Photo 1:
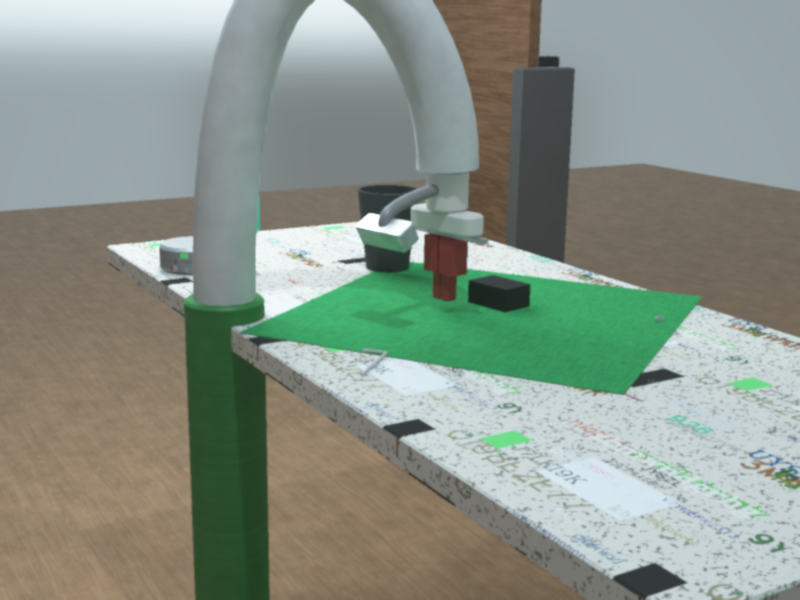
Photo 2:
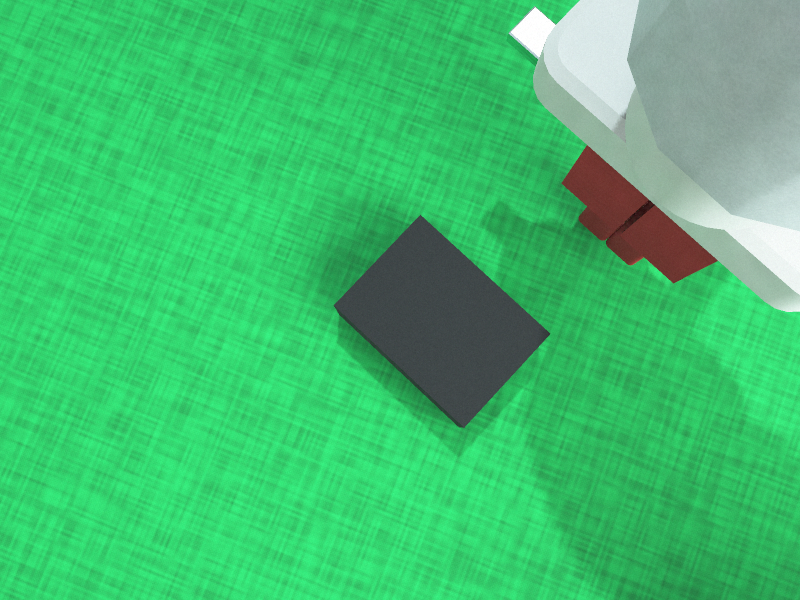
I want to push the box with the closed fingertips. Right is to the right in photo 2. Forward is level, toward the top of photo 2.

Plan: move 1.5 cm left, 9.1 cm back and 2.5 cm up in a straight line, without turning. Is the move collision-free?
Yes
